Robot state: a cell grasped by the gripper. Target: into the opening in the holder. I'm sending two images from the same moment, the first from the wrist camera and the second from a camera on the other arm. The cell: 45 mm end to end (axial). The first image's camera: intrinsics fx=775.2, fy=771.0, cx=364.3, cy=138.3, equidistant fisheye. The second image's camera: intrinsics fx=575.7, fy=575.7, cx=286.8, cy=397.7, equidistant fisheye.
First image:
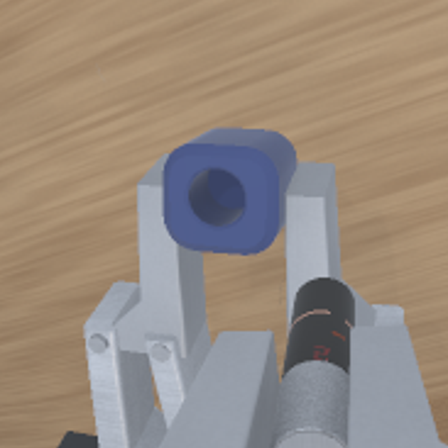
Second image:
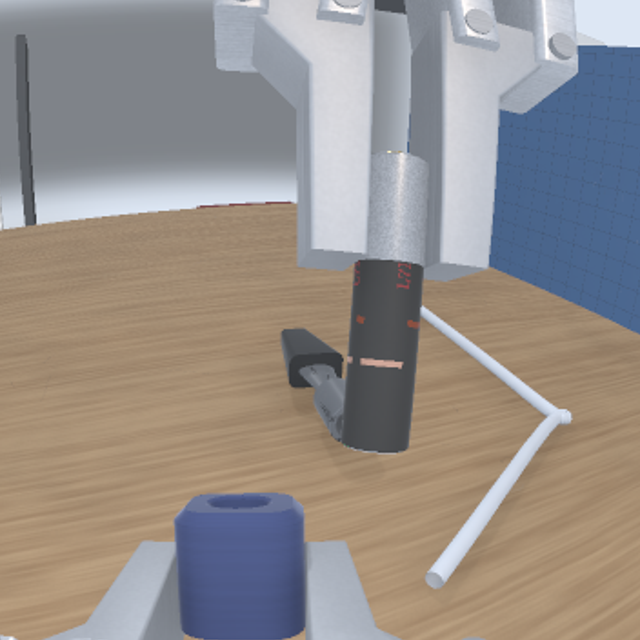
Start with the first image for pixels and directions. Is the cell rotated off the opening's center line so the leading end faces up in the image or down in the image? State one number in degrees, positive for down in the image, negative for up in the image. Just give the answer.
-5
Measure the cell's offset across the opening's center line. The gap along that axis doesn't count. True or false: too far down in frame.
True
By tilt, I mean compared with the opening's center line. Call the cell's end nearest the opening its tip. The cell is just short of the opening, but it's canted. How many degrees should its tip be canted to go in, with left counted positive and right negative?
-5°
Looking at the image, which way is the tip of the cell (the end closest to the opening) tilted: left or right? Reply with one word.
left
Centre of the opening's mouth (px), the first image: [215, 198]
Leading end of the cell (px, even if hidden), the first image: [324, 303]
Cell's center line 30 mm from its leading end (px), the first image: [316, 400]
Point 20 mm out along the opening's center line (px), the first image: [183, 227]
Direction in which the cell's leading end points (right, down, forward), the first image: [-0.01, -0.25, 0.97]
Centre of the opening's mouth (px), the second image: [239, 501]
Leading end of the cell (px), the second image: [374, 446]
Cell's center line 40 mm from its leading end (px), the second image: [393, 186]
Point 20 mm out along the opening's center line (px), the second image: [236, 390]
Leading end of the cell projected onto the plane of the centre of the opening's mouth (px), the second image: [374, 517]
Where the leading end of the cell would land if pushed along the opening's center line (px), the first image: [332, 282]
